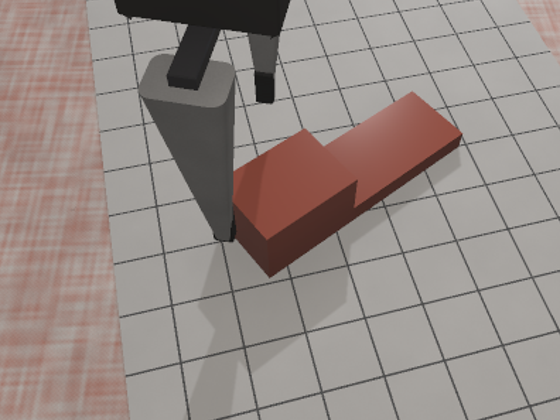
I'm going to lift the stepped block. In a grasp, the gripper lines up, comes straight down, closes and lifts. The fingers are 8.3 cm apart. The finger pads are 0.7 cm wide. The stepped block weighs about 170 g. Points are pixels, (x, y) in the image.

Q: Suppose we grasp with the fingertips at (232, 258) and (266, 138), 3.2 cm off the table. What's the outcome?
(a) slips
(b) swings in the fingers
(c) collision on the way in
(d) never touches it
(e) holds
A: a
